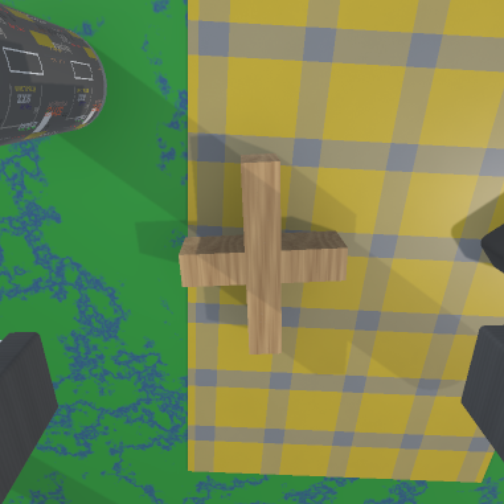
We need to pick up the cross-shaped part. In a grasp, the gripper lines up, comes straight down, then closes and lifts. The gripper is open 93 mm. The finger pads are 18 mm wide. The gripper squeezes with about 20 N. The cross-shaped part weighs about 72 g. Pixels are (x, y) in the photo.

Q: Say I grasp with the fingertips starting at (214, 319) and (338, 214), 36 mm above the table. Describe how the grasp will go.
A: The fingers miss it, and close on air.
